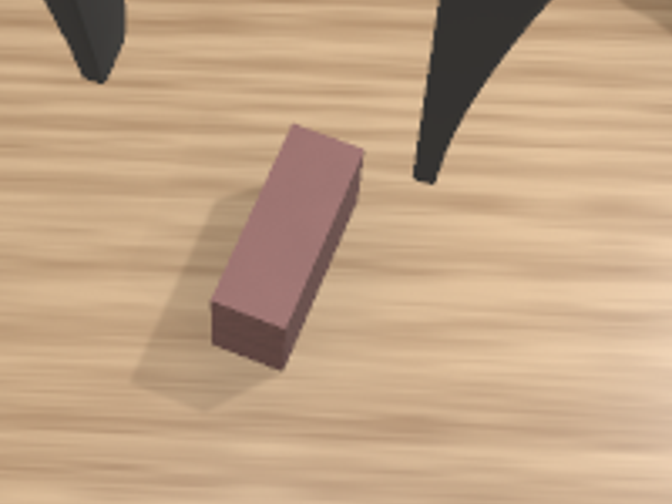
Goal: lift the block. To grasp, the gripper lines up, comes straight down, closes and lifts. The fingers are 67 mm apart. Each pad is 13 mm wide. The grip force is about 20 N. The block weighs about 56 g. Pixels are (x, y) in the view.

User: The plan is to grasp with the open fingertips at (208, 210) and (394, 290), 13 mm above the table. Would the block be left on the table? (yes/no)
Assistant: no
